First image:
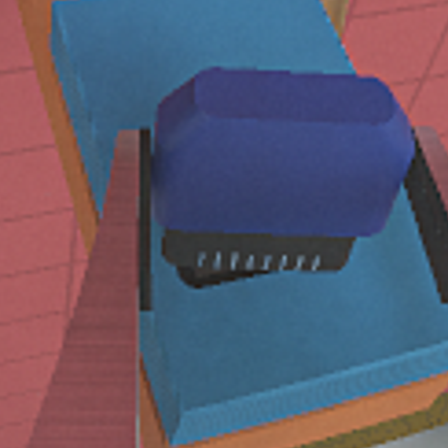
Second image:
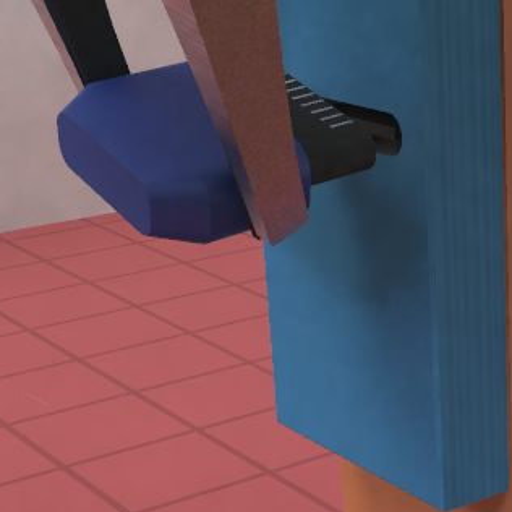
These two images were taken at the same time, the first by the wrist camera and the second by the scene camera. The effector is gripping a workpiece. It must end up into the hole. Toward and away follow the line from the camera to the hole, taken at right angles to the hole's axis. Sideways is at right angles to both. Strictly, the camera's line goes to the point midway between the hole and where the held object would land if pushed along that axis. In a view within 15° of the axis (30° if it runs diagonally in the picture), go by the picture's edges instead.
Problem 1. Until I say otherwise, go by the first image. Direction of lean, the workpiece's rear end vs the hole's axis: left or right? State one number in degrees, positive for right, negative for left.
-4

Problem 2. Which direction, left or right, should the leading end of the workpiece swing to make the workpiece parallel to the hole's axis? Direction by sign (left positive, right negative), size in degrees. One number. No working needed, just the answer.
+4
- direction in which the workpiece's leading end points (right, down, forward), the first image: [-0.07, 0.68, 0.73]
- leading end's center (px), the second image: [320, 115]
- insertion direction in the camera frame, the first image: [-0.10, 0.61, 0.78]
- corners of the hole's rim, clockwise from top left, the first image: [172, 255], [338, 219], [352, 253], [184, 292]
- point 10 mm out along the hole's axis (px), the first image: [277, 221]

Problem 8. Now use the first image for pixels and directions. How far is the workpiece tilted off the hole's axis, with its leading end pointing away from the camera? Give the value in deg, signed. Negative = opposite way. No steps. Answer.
-4

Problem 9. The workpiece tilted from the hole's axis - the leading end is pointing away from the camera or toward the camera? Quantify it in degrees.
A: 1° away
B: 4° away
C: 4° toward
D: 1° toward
C
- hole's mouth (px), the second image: [347, 124]
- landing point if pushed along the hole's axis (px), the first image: [246, 275]
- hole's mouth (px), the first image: [264, 255]
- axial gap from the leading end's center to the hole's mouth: 0.0067 m
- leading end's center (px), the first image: [255, 253]

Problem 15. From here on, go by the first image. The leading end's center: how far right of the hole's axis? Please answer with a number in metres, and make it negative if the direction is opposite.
-0.0013

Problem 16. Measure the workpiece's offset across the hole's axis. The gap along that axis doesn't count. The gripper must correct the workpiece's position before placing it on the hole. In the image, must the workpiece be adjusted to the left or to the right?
To the right
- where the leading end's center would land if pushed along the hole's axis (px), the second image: [360, 109]

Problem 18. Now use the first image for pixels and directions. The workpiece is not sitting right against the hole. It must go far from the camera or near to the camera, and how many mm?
Far from the camera, by 4.4 mm.

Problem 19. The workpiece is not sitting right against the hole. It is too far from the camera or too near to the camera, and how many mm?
Too near to the camera, by 4.4 mm.
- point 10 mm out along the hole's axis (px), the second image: [287, 133]
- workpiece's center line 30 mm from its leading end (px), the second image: [125, 166]

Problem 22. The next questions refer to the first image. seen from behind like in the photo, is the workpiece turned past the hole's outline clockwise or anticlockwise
clockwise

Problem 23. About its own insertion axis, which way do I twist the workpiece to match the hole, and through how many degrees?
Counterclockwise, through 17 degrees.
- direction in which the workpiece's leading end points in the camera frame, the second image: [0.75, -0.33, 0.57]
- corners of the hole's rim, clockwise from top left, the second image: [296, 91], [400, 115], [402, 159], [299, 131]
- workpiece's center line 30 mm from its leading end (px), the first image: [290, 114]

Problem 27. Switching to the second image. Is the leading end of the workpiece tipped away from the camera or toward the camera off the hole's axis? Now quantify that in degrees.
toward, 1°
